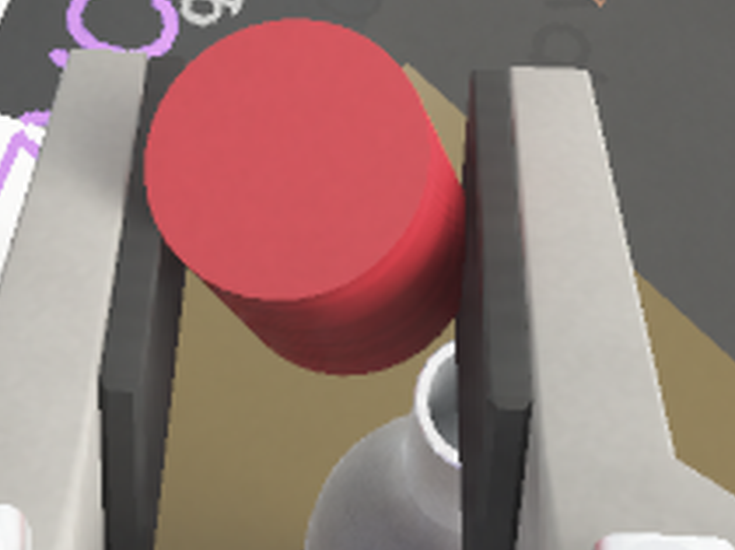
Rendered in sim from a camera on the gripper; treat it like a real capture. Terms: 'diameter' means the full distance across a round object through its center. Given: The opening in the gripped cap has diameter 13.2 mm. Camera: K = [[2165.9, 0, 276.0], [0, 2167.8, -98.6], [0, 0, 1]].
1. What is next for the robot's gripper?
Swing the gripped cap's tail end 11° right and 9° away from the camera, pivoting on its lower end. Move the gripped cap 11.6 mm right and 2.9 mm away from the camera. Then push it straight on.
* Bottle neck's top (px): [487, 402]
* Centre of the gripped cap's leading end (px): [350, 249]
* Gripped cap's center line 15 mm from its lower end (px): [305, 185]
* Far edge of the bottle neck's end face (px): [497, 333]
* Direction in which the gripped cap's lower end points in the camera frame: [0.21, 0.40, 0.89]
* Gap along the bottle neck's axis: 34.2 mm
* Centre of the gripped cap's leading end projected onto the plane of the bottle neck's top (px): [339, 410]
